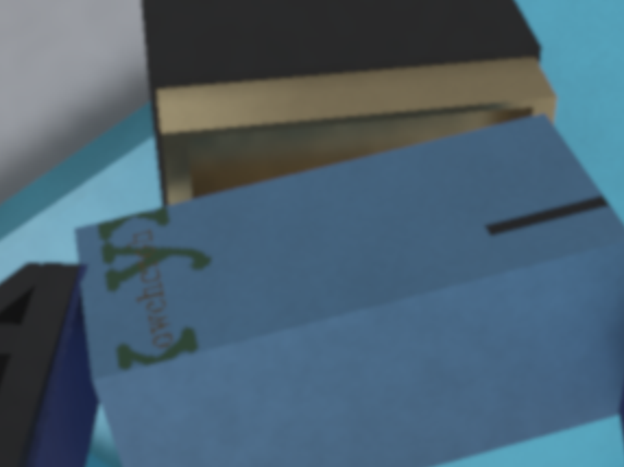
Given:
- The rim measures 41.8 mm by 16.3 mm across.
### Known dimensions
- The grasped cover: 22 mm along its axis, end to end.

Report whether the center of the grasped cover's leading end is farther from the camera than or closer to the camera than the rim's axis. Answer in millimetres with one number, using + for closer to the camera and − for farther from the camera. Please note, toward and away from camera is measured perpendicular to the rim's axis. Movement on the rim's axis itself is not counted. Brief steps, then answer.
Leading end at (329, 253), rim at (363, 177)
Gap along the axis ≈ 8.9 mm
Pushed straight on, it lands at (316, 201)
Its miss has a component of 10.8 px farther from the camera
Scale that way ≈ 7.24 px/mm
Offset = 10.8 / 7.24 = 1.5 mm
So: -1.5
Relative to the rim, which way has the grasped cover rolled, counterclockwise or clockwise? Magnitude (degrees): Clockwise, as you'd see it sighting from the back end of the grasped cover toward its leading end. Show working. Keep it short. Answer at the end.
Across its leading end, its midline runs from (101, 311) to (546, 198)
Matched to the rim, that would run from (96, 289) to (545, 220)
So it's rolled about 7° counterclockwise
So: Counterclockwise, 7°
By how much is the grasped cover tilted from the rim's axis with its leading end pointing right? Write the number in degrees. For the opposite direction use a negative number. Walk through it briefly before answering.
Leading end at (329, 253)
20 mm back along its center line: (380, 385)
If it were straight, that would be at (364, 393)
The difference has a component of 17.4 px right
At about 11.01 px/mm, that's 17.4 / 11.01 = 1.6 mm
Its back end leans asin(1.6 / 20) = 5° that way, so its leading end points left
So: -5
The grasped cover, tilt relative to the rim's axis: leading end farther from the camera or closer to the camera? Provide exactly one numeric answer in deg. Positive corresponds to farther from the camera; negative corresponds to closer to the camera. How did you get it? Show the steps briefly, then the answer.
Leading end at (329, 253)
20 mm back along its center line: (380, 385)
If it were straight, that would be at (364, 393)
The difference has a component of 3.4 px closer to the camera
At about 7.49 px/mm, that's 3.4 / 7.49 = 0.5 mm
Its back end leans asin(0.5 / 20) = 1° that way, so its leading end points farther from the camera
So: +1
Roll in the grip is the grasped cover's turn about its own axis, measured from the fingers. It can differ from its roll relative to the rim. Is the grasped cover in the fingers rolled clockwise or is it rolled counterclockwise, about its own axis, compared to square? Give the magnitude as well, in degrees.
Counterclockwise, 8°
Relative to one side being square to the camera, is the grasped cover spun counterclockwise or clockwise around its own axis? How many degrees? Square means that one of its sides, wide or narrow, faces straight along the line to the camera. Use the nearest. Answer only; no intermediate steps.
Clockwise, 9°
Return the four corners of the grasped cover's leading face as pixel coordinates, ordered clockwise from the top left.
(73, 226), (543, 111), (548, 276), (126, 387)
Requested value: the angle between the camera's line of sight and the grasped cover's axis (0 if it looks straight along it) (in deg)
40°
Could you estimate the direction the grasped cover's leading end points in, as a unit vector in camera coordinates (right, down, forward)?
[-0.25, -0.58, 0.78]
